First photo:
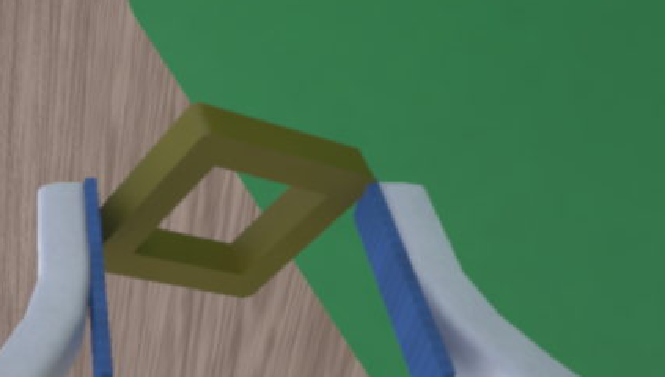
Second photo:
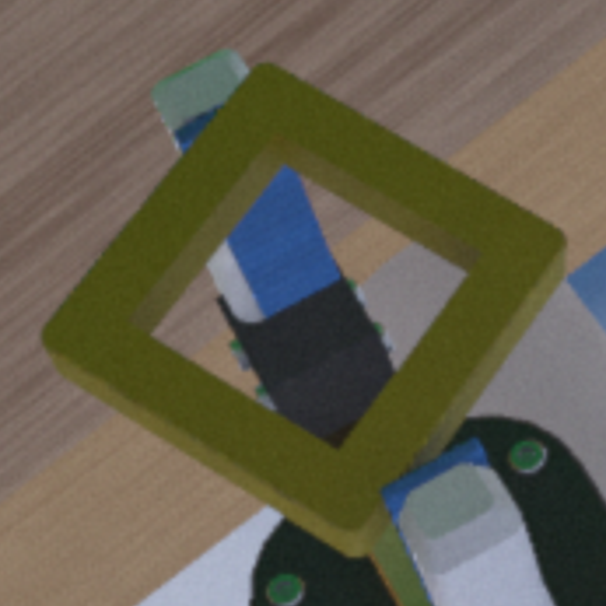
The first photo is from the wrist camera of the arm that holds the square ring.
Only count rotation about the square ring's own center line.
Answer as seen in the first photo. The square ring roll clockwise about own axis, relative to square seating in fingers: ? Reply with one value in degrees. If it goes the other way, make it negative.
28

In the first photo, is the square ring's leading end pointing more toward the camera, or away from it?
Away

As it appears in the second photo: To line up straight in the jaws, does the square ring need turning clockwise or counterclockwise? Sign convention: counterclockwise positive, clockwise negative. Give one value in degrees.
-28

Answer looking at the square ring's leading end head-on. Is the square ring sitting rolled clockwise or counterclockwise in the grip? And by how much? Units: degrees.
Counterclockwise, 28°

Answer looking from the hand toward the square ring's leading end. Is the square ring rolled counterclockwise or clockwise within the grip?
Clockwise
